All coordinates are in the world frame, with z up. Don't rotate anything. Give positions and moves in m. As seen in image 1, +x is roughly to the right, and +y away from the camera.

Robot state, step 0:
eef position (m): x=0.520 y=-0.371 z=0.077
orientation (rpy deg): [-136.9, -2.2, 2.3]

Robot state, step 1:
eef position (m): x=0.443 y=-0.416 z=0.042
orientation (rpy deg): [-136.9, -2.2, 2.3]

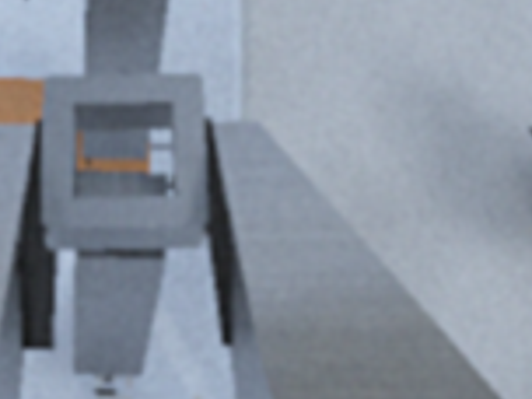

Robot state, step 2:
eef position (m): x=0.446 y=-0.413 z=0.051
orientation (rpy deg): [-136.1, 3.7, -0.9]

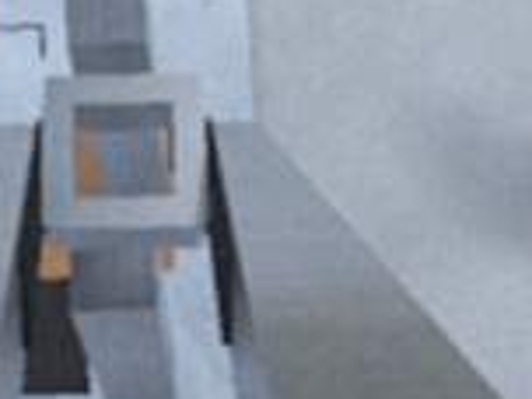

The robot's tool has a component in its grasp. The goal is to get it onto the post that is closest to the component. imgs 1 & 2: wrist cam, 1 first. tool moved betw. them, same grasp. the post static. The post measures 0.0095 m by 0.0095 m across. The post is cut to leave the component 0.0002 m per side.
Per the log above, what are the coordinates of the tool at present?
x=0.446 y=-0.413 z=0.051
